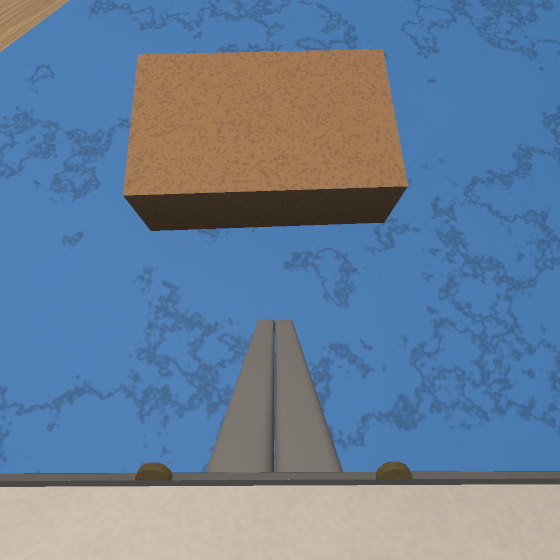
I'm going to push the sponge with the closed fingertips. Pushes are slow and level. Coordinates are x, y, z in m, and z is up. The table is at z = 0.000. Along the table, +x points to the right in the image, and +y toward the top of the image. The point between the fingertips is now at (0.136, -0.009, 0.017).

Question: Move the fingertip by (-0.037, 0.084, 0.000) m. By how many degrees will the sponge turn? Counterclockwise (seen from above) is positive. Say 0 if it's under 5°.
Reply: -33

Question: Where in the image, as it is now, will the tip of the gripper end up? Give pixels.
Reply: (187, 137)

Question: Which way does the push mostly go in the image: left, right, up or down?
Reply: up

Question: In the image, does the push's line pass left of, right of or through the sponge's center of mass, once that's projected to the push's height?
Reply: Left of it
